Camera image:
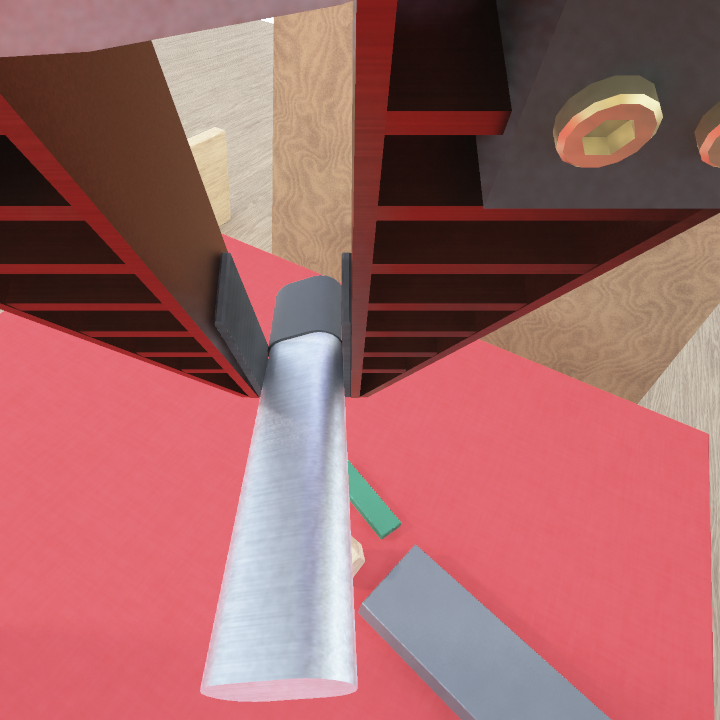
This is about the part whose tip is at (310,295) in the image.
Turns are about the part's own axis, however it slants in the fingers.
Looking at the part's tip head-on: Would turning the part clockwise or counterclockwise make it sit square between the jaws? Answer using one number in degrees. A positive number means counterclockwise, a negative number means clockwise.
20.3
